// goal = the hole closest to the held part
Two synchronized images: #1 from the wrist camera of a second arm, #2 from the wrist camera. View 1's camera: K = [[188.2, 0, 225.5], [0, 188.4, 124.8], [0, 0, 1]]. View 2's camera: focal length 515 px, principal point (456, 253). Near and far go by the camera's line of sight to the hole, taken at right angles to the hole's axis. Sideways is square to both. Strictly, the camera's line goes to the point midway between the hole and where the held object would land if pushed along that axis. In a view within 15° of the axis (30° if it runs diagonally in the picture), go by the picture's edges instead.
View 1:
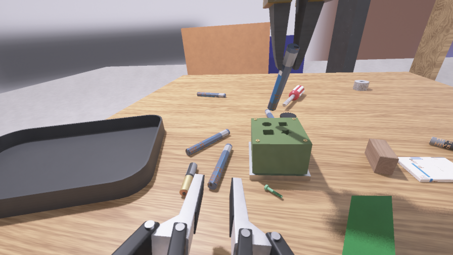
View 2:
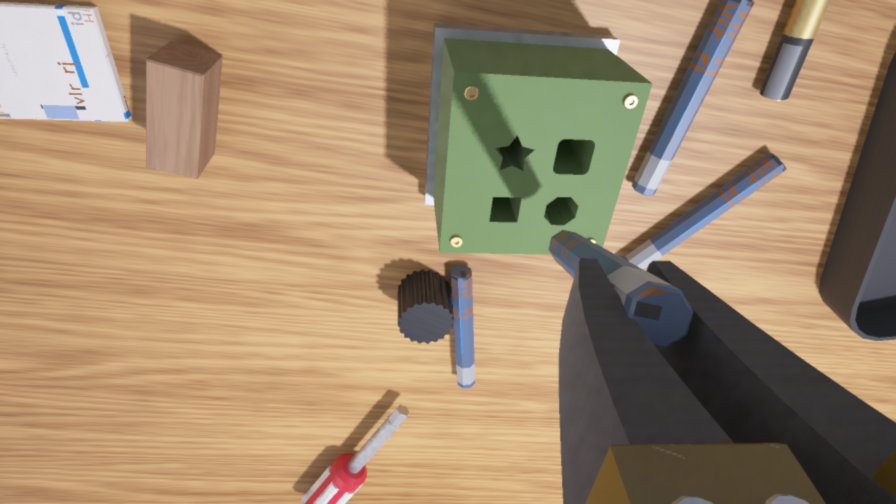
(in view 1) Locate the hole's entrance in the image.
(266, 124)

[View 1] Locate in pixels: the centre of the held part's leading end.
(271, 107)

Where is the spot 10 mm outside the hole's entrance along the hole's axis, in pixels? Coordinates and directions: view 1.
(267, 116)

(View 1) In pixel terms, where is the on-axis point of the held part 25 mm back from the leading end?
(277, 92)

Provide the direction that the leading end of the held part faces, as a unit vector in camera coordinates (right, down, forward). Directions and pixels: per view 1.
[-0.04, 0.59, 0.81]

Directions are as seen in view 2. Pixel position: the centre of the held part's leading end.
(565, 246)

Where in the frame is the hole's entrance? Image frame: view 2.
(561, 211)

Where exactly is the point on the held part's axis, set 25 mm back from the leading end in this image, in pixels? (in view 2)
(583, 260)

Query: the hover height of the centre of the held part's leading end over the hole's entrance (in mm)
21.7 mm

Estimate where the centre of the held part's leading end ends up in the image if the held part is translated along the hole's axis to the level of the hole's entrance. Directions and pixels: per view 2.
(548, 209)

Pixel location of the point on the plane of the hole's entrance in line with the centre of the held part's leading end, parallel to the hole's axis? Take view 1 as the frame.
(270, 124)

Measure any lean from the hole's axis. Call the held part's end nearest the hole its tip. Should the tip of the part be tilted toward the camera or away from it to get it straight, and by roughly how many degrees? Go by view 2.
Toward the camera, 27°

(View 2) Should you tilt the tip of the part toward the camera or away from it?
toward

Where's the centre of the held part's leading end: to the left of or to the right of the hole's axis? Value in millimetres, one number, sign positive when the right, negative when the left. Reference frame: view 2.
-3.6

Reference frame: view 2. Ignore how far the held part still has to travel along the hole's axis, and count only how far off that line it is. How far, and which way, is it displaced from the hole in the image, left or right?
3.6 mm left

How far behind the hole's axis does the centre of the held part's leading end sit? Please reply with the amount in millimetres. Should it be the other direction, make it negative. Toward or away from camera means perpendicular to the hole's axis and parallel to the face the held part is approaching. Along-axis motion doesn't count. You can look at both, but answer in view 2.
-2.8

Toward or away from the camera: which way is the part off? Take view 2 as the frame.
Toward the camera

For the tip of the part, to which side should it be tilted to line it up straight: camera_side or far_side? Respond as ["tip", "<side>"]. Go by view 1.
["tip", "camera_side"]
